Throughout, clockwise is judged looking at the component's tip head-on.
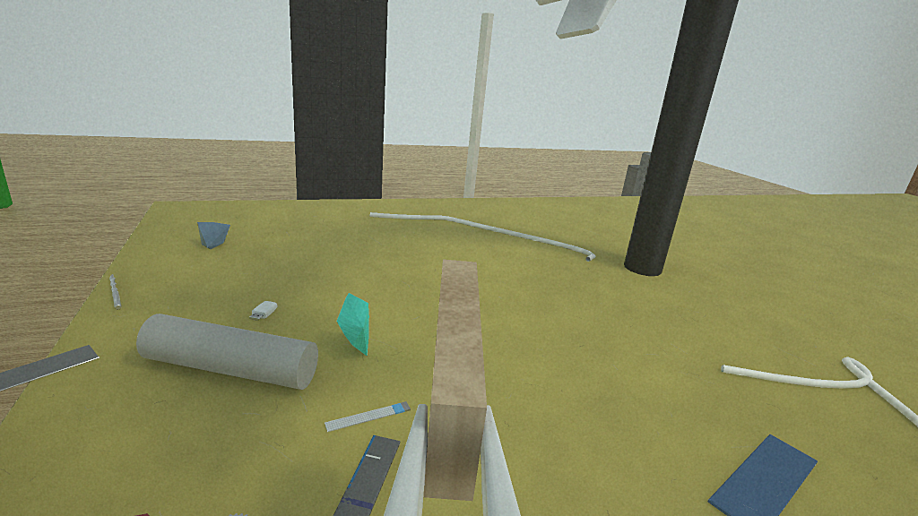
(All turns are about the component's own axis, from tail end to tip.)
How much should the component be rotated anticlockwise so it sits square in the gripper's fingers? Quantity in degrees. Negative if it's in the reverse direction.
-4
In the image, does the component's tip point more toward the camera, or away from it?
away
